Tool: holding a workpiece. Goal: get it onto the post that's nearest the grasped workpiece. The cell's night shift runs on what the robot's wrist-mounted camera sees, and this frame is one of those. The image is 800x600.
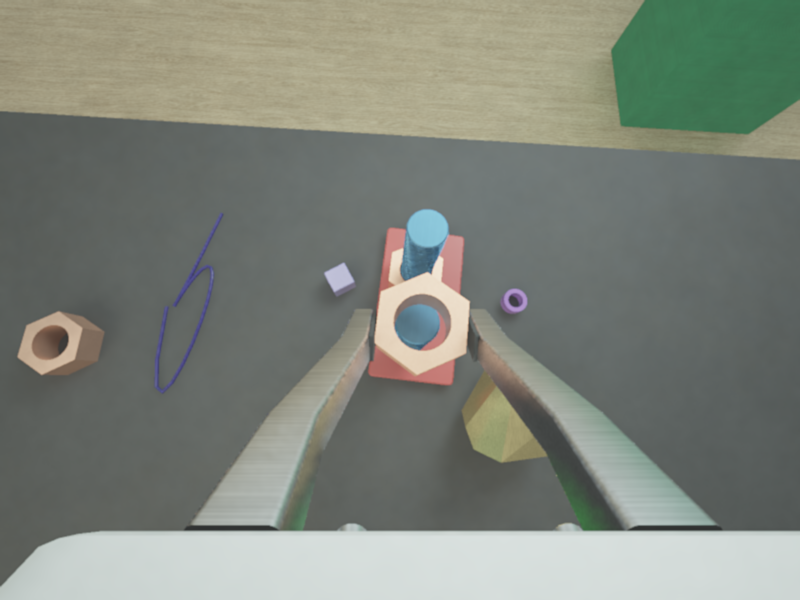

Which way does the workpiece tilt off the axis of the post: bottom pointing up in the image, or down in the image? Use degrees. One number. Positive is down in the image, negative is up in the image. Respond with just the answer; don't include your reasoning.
1
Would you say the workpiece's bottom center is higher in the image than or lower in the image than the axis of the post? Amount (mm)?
lower, 5.3 mm
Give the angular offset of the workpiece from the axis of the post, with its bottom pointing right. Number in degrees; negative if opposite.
2
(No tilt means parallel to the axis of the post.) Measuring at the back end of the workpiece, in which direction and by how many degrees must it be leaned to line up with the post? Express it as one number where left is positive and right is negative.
-2°
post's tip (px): x=417, y=321
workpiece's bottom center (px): x=419, y=329
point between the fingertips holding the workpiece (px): x=420, y=320
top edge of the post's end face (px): x=417, y=301
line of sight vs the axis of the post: 11°
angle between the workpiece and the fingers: 35°
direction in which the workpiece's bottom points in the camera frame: [0.00, 0.25, 0.97]
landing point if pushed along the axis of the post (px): x=418, y=332
